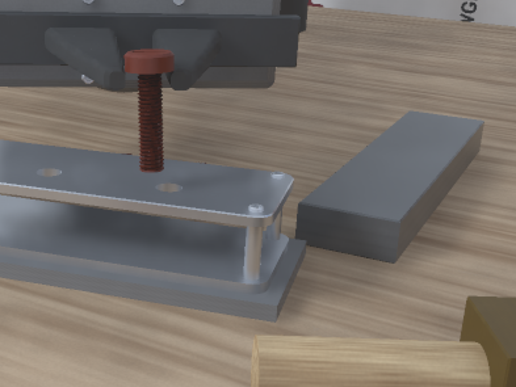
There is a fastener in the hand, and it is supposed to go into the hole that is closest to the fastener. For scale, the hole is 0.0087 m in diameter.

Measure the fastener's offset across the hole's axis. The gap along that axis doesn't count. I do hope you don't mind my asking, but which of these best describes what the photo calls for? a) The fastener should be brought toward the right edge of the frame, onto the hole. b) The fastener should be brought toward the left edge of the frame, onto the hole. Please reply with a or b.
a
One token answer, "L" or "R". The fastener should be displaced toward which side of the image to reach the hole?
R
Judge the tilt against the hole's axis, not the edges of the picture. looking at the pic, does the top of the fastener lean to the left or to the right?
left
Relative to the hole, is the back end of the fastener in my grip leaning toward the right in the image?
No
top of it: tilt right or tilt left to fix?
right
